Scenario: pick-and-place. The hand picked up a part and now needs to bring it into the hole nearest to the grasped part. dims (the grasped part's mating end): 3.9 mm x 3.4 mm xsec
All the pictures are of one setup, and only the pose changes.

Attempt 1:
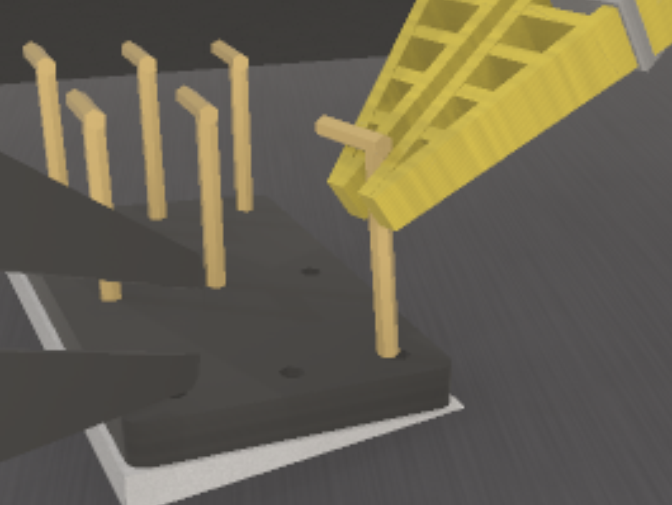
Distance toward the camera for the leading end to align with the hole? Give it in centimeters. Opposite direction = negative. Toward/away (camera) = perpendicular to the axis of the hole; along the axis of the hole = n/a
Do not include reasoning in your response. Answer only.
-0.07
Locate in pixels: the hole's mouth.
[398, 354]
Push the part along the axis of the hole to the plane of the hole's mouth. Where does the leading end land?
[388, 355]
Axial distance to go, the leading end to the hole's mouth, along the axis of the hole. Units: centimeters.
0.03 cm

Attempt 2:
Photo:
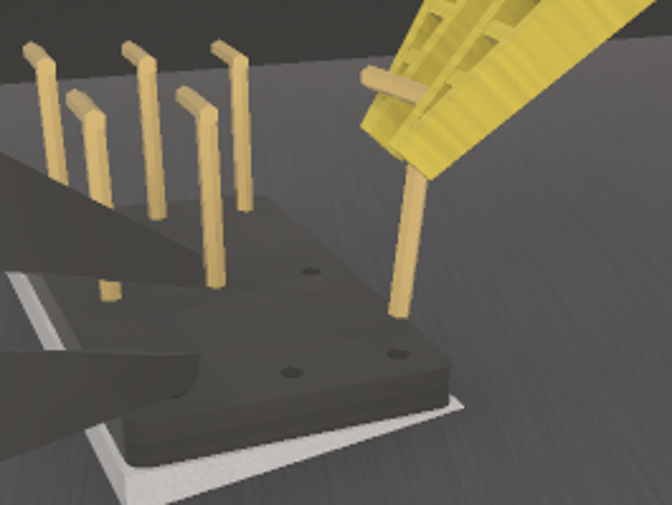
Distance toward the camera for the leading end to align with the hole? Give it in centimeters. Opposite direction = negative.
-0.02
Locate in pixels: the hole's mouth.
[398, 354]
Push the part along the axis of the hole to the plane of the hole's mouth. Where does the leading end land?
[397, 354]
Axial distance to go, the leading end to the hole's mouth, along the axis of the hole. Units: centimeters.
0.78 cm

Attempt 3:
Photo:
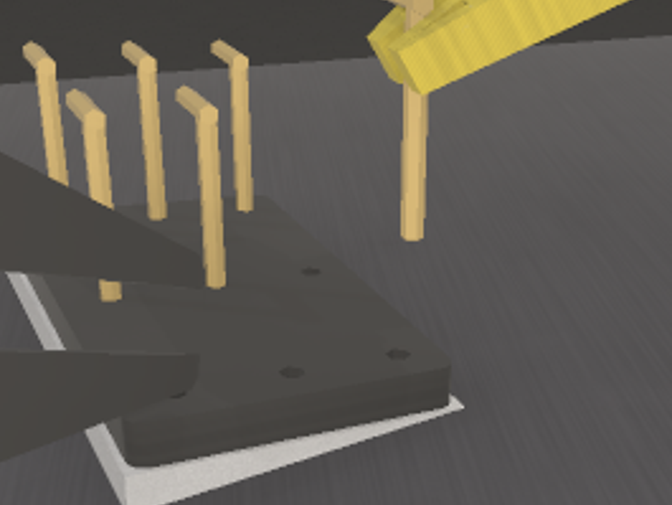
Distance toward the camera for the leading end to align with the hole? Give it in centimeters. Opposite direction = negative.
-0.25
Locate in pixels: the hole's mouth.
[398, 354]
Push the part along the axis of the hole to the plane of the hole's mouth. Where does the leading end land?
[408, 360]
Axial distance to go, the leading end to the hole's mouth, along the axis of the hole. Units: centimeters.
2.31 cm

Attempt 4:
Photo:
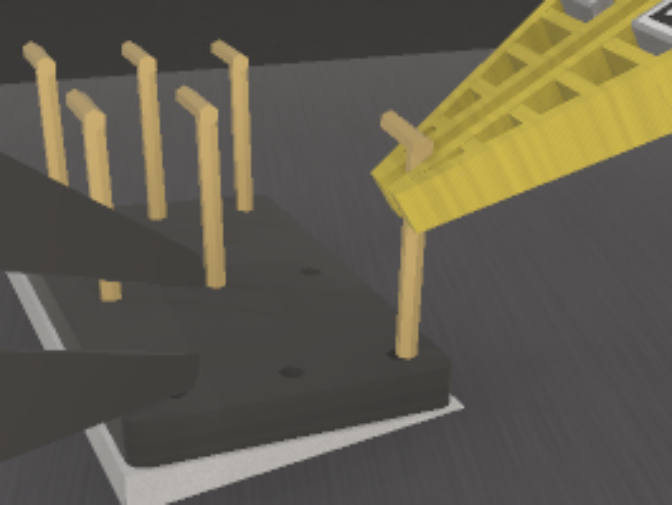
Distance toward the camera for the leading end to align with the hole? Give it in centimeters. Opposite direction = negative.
-0.14
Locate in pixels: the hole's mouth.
[398, 354]
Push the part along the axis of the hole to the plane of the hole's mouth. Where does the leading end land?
[405, 357]
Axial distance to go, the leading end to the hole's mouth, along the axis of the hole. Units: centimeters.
0.06 cm
